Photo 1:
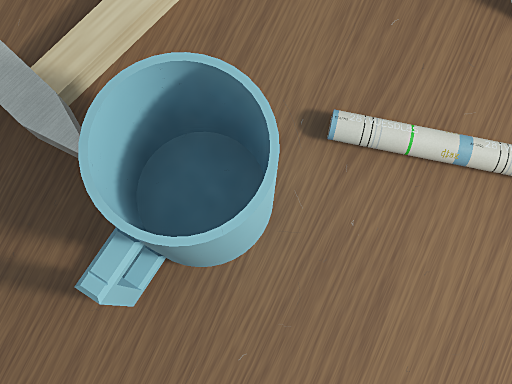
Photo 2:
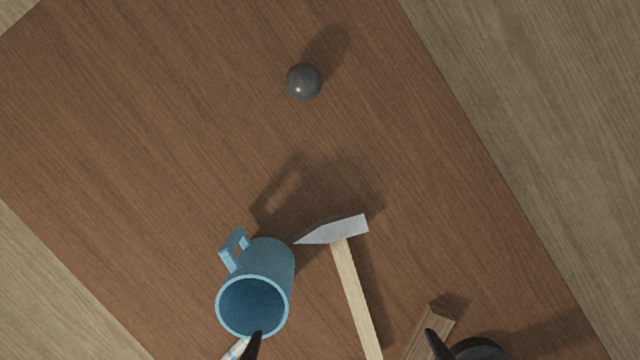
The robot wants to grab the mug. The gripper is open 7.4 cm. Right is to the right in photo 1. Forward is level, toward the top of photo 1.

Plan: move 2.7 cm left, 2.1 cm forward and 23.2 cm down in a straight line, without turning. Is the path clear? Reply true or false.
true
